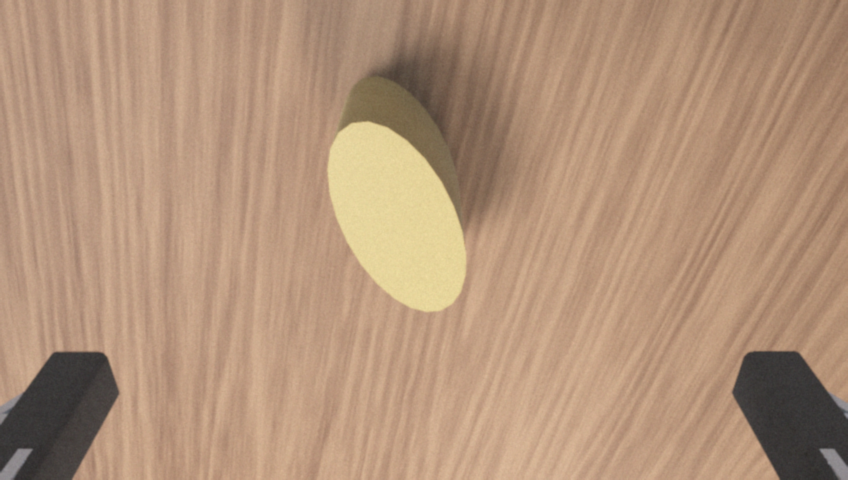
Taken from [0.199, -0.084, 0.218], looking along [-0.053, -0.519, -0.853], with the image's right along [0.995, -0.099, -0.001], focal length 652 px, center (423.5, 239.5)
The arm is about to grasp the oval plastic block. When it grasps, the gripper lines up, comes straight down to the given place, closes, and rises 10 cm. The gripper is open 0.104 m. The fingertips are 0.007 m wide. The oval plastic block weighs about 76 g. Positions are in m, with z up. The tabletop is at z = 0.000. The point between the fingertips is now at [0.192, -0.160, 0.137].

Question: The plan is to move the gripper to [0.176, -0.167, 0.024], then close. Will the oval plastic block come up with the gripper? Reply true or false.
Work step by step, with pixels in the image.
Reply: Open fingertips: [217, 151] and [540, 150]
Their height above the table: 0.024 m
Way in: clear.
The fingers overlap it by 0.018 m from their tips.
Width at the pads: 0.034 m
Once gripped, the pads press on it about 15° from head-on.
Weight: about 76 g
Center of mass: [401, 193], 0.017 m horizontally from the middle of where it's gripped
The pads can hold that.
Answer: true
